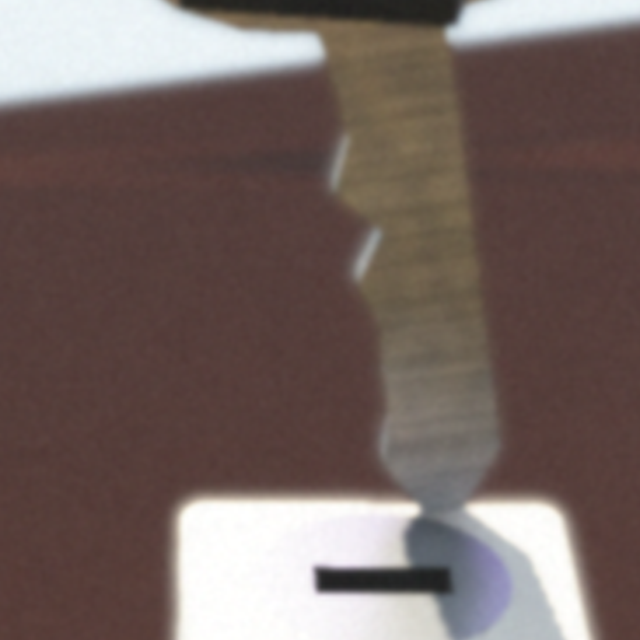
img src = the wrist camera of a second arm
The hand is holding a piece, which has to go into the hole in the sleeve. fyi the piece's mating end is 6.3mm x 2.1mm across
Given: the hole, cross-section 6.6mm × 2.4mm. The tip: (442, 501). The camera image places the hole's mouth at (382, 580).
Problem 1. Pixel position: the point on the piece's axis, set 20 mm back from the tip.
(389, 116)
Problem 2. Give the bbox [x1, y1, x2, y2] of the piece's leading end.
[422, 489, 463, 514]
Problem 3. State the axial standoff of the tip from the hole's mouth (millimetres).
0 mm
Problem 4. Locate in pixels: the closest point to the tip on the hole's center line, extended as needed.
(383, 573)
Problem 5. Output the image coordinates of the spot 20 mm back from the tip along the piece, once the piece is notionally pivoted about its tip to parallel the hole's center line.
(471, 126)
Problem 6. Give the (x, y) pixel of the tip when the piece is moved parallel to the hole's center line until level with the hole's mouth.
(442, 509)
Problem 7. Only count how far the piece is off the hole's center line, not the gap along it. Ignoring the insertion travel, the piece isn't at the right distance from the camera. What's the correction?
Bring it closer to the camera.
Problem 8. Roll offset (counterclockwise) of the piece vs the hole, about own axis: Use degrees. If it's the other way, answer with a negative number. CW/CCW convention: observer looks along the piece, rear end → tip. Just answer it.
-2
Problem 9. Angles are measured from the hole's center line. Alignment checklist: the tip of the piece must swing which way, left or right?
left
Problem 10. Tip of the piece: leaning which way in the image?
Right
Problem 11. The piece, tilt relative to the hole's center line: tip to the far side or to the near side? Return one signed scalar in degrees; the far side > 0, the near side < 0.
-4
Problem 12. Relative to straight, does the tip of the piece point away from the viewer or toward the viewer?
toward
